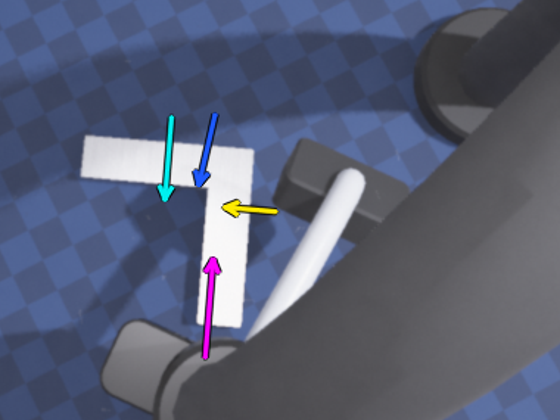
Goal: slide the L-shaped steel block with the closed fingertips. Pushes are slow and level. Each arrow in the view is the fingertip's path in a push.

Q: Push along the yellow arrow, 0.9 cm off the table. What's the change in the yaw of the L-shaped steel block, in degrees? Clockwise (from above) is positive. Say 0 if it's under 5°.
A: 0
